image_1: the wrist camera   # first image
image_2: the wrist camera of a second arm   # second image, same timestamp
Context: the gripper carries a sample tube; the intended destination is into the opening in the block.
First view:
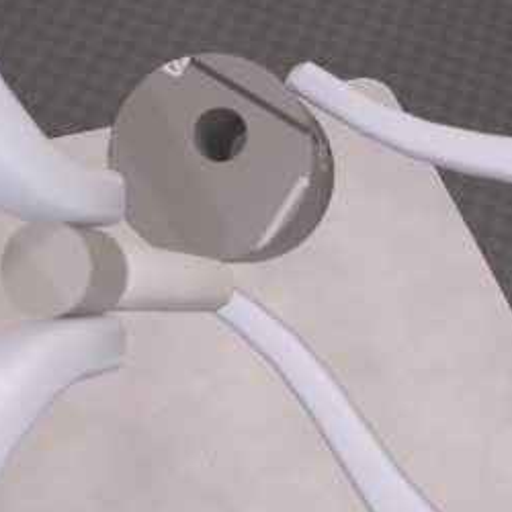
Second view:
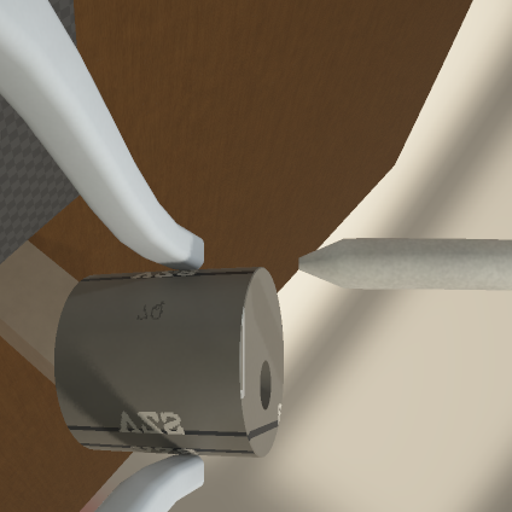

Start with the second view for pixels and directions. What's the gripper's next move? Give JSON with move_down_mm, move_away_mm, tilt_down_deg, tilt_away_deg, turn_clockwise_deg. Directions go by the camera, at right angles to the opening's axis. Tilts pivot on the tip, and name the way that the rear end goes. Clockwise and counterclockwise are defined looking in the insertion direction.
{"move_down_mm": 23.7, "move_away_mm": 16.1, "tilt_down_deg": -1, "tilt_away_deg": -3, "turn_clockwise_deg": 0}
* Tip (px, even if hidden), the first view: (220, 286)
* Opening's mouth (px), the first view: (220, 134)
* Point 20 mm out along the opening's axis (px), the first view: (196, 121)
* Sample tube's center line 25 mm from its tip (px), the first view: (181, 282)
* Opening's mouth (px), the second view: (265, 385)
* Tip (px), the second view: (299, 263)
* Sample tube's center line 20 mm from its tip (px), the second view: (409, 263)
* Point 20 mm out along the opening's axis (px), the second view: (360, 385)
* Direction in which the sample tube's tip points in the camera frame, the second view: [-0.98, -0.01, 0.21]
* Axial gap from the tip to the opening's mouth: 10.4 mm
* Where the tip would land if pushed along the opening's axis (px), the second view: (244, 265)
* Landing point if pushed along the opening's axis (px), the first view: (232, 285)
